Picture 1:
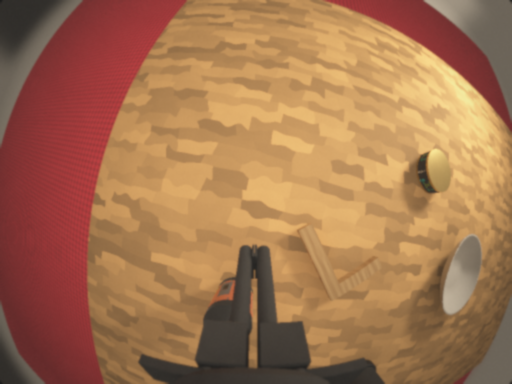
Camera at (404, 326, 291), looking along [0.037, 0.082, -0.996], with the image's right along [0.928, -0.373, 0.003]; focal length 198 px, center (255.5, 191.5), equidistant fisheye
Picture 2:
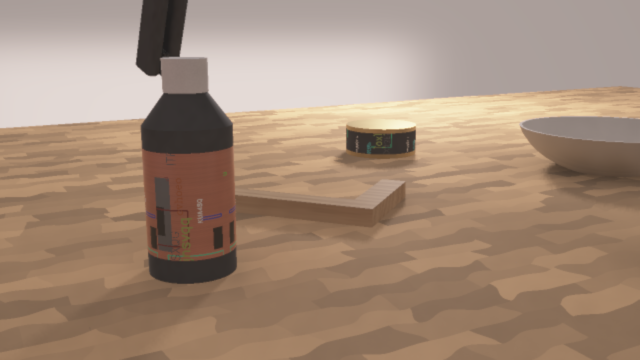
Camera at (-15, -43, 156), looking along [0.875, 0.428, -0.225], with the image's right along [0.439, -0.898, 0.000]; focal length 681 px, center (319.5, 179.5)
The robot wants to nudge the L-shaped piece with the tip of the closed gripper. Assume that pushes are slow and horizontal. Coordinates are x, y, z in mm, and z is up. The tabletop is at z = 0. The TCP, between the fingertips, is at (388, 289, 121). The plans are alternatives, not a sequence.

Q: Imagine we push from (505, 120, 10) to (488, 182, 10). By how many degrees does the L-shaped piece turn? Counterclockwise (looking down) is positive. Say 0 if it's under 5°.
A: 0

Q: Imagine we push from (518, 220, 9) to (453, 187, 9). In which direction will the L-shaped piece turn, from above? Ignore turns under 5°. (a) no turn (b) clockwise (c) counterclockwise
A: c

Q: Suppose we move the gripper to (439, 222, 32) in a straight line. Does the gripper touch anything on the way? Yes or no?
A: No

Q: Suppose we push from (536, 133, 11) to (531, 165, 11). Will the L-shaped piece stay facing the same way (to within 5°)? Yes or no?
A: No

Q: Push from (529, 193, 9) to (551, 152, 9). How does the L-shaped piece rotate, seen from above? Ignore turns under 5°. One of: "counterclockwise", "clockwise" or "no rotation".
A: clockwise

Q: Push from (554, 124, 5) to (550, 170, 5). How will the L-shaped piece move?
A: It slides, and turns counterclockwise by about 20° (seen from above).

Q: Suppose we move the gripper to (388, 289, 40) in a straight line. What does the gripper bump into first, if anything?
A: Nothing

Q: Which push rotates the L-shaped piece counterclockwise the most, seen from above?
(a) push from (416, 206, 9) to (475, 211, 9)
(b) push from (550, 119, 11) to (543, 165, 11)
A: (b)

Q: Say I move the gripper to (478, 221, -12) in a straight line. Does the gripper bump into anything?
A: Yes

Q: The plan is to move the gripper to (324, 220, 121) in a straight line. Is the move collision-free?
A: No
